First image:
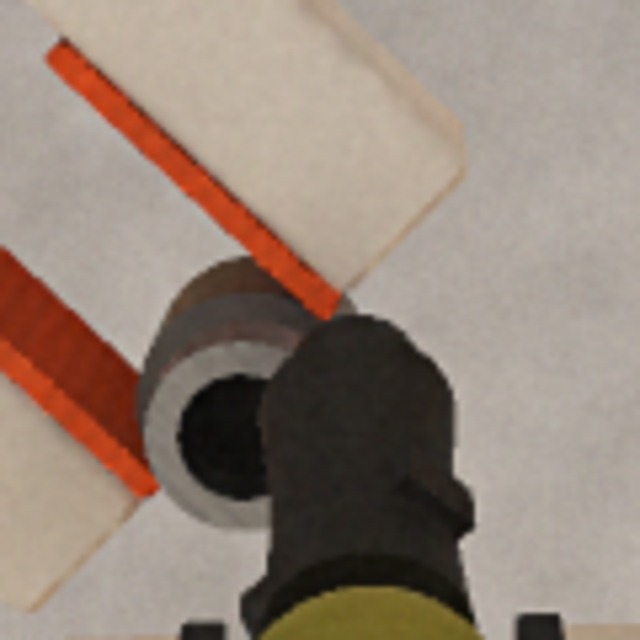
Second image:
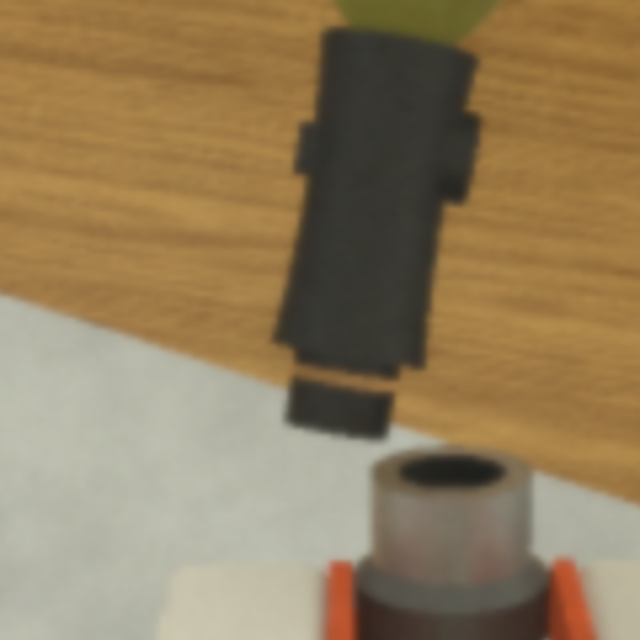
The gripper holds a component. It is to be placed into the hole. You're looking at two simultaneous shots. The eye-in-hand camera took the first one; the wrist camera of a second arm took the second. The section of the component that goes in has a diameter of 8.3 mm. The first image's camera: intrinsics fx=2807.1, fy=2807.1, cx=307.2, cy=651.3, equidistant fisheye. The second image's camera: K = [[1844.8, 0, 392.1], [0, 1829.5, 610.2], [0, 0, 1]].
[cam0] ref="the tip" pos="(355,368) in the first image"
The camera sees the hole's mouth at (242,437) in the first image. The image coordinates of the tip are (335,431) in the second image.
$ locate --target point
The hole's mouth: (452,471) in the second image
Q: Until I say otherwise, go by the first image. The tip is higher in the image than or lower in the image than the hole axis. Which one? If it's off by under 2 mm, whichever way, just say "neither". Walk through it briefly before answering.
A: Tip at (355,368), hole at (242,437)
Gap along the axis ≈ 2.8 mm
Pushed straight in, it lands at (356,358)
Its miss has a component of 81.1 px toward the top of the picture
Scale that way ≈ 14.98 px/mm
Offset = 81.1 / 14.98 = 5.4 mm
Answer: Higher
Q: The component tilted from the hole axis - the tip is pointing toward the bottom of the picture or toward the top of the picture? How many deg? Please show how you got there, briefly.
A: Tip at (355,368)
20 mm back along its center line: (363,544)
If it were straight, that would be at (345,448)
The difference has a component of 99.9 px toward the bottom of the picture
At about 16.84 px/mm, that's 99.9 / 16.84 = 5.9 mm
Its back end leans asin(5.9 / 20) = 17° that way, so its tip points toward the top of the picture
Answer: 17 degrees up
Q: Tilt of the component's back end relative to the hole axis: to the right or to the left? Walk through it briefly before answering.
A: Tip at (355,368)
20 mm back along its center line: (363,544)
If it were straight, that would be at (345,448)
The difference has a component of 17.9 px to the right
At about 17.51 px/mm, that's 17.9 / 17.51 = 1.0 mm
Its back end leans asin(1.0 / 20) = 3° that way, so its tip points to the left
Answer: Right
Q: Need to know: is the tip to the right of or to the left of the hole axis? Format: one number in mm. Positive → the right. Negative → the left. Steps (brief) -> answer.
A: Tip at (355,368), hole at (242,437)
Gap along the axis ≈ 2.8 mm
Pushed straight in, it lands at (356,358)
Its miss has a component of 114.7 px to the right
Scale that way ≈ 15.43 px/mm
Offset = 114.7 / 15.43 = 7.4 mm
Answer: 7.4
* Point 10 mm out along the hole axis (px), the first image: (231,478)
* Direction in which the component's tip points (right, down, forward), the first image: [-0.01, -0.59, 0.81]
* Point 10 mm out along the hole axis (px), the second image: (453,347)
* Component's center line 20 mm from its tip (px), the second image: (378,175)
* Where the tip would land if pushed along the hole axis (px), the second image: (336,465)
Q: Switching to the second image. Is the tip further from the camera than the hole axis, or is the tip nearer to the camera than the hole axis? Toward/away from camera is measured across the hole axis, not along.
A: Further
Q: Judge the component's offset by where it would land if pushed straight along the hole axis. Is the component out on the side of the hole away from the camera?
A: Yes
